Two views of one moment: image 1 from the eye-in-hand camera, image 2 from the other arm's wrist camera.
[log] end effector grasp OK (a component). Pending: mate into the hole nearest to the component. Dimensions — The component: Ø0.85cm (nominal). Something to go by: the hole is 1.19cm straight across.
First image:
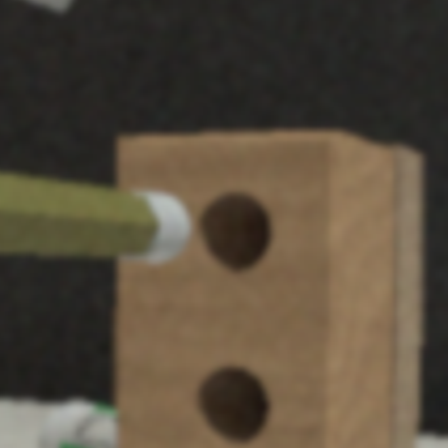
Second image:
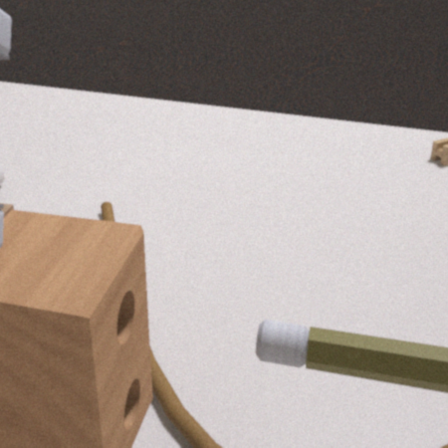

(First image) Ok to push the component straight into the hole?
Yes. It's lined up and straight, so push it straight in.
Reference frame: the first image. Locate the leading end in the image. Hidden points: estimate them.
[161, 228]
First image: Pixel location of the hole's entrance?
[234, 232]
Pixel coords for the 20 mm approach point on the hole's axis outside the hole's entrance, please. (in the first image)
[182, 227]
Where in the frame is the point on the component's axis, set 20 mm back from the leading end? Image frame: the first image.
[93, 222]
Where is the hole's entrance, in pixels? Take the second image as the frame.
[126, 317]
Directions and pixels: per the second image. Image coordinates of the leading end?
[258, 339]
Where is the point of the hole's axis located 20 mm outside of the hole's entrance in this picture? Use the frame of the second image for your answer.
[216, 332]
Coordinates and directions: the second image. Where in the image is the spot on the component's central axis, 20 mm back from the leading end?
[362, 356]
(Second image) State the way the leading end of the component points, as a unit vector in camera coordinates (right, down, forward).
[-0.93, -0.10, 0.34]
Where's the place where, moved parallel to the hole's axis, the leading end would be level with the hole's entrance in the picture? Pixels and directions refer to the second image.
[127, 316]
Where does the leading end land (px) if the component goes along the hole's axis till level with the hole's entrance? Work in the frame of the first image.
[238, 234]
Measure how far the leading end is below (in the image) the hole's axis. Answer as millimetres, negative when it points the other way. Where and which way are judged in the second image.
-0.1
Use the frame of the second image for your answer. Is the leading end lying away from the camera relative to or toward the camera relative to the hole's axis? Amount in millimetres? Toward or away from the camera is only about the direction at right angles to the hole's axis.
0.7 mm away
